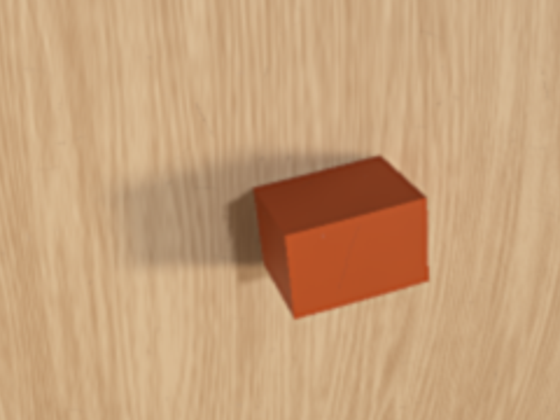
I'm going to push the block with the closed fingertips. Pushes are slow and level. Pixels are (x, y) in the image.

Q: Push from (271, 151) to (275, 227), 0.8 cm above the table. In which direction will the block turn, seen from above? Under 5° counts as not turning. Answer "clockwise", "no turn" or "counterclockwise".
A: counterclockwise
